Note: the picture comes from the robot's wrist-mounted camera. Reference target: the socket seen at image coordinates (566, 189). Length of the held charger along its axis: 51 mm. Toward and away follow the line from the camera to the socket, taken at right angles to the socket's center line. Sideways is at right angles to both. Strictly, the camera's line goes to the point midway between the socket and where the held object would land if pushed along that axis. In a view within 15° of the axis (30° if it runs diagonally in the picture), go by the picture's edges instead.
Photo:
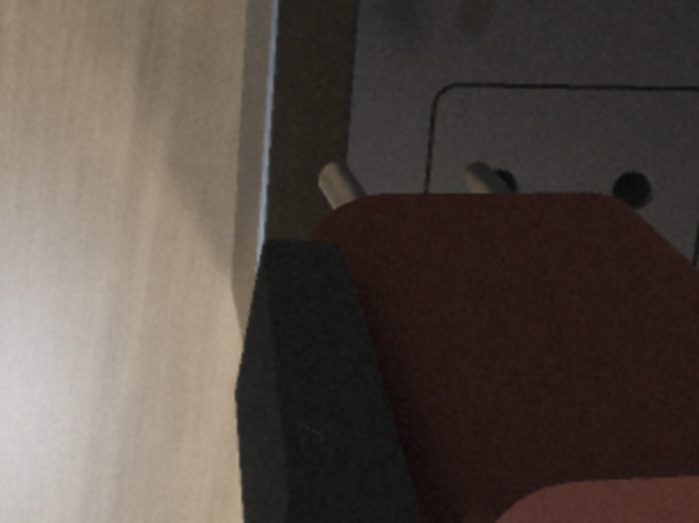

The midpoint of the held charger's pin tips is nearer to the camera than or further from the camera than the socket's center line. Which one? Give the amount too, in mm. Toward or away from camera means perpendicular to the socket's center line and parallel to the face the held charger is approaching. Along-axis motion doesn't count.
Nearer, 24 mm
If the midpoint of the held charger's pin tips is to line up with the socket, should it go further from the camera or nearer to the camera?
Further
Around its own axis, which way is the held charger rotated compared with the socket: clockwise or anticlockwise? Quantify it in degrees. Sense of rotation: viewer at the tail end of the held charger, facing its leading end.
Clockwise, 3 degrees
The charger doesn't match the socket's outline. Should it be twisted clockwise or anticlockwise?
anticlockwise
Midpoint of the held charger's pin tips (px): (404, 175)
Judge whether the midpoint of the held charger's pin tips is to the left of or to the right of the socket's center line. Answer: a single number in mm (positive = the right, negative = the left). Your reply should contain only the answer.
-17
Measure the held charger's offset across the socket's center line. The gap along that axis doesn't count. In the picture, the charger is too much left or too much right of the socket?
Too much left
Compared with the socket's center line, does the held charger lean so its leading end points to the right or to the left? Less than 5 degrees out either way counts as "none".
Left
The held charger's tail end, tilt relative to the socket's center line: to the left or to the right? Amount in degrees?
Right, 8 degrees
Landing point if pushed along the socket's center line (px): (376, 121)
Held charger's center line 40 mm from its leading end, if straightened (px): (557, 472)
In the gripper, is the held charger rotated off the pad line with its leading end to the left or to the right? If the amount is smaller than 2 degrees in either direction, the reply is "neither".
Left
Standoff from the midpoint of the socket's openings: 12 mm
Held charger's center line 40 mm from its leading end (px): (613, 448)
